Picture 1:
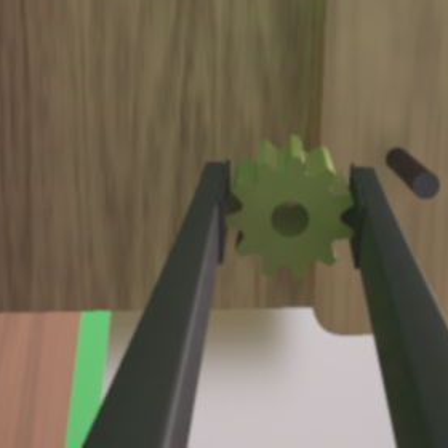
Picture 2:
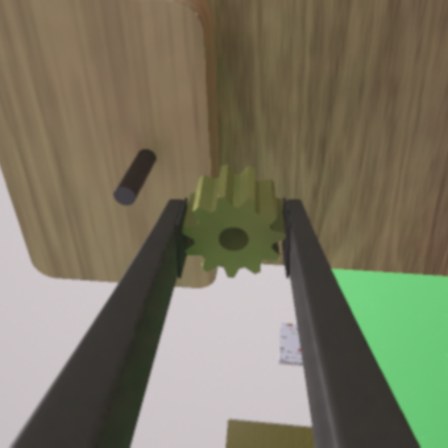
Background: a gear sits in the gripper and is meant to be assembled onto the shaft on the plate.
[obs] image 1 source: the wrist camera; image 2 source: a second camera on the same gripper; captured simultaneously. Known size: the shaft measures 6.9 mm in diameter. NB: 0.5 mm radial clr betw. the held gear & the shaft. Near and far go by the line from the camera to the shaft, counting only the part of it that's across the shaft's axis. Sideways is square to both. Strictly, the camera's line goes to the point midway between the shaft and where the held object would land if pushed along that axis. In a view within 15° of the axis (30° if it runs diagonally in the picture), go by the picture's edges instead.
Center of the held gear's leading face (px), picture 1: [288, 190]
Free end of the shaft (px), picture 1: [426, 185]
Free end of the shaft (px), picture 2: [124, 196]
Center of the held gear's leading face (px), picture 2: [235, 203]
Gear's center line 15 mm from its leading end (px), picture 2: [233, 237]
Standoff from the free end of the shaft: 1.5 mm
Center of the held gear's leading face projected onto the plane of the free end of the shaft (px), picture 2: [236, 200]
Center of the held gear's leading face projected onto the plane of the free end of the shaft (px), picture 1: [287, 188]
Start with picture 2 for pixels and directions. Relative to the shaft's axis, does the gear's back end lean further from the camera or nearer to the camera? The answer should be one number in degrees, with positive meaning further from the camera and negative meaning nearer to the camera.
-4
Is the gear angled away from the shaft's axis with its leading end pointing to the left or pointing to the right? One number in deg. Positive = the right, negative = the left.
-4
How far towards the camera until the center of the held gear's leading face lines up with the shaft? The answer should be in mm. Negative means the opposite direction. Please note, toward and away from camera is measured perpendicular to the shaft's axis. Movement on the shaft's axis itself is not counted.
-13.0
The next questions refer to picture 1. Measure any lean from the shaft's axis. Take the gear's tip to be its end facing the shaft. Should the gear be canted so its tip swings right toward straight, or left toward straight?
Left
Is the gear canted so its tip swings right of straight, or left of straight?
Right
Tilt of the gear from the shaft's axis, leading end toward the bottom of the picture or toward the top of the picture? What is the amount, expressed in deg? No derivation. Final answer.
Up, 2°
